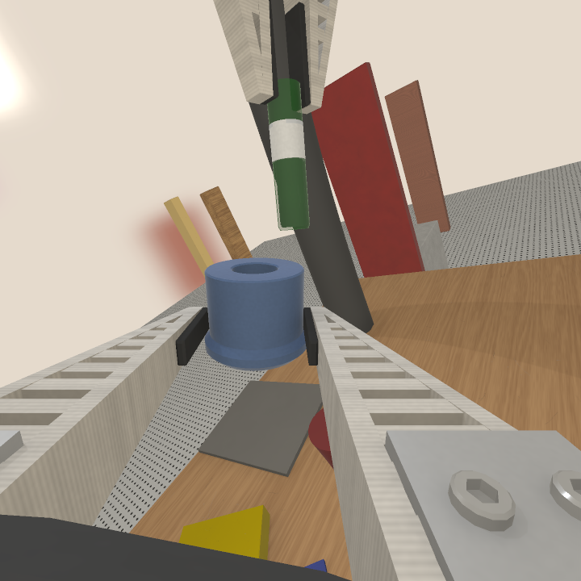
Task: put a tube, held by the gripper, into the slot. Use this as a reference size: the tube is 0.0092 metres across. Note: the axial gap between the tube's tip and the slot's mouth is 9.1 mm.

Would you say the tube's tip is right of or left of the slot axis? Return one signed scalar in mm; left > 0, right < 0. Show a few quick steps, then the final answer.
Tip at (294, 229), slot at (255, 267)
Gap along the axis ≈ 9.1 mm
Pushed straight in, it lands at (294, 260)
Its miss has a component of 38.9 px right
Scale that way ≈ 3.5 px/mm
Offset = 38.9 / 3.5 = 11.1 mm
Answer: -11.1
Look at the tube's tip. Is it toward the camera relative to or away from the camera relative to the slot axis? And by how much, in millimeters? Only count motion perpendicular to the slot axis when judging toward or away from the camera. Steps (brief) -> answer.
Tip at (294, 229), slot at (255, 267)
Gap along the axis ≈ 9.1 mm
Pushed straight in, it lands at (294, 260)
Its miss has a component of 7.3 px away from the camera
Scale that way ≈ 0.79 px/mm
Offset = 7.3 / 0.79 = 9.2 mm
Answer: Away, 9.2 mm
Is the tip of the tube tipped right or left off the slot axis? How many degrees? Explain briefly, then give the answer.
Tip at (294, 229)
30 mm back along its center line: (285, 116)
If it were straight, that would be at (295, 112)
The difference has a component of 9.4 px left
At about 3.76 px/mm, that's 9.4 / 3.76 = 2.5 mm
Its tail end leans asin(2.5 / 30) = 5° that way, so its tip points right
Answer: Right, 5°
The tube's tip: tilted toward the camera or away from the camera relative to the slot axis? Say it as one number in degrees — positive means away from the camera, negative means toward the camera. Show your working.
If it were straight, the tube would be seen about 83° from end-on
It's seen about 89° from end-on
Its tail end leans 89 - 83 = 6° away from the camera, so its tip points toward the camera
Answer: -6
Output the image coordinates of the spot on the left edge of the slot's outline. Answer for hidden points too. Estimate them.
(232, 267)
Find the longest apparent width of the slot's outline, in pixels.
46 px
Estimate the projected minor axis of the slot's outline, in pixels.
11 px
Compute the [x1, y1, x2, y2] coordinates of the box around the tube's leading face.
[280, 228, 308, 230]
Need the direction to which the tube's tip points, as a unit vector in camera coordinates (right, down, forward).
[0.09, 0.97, 0.22]
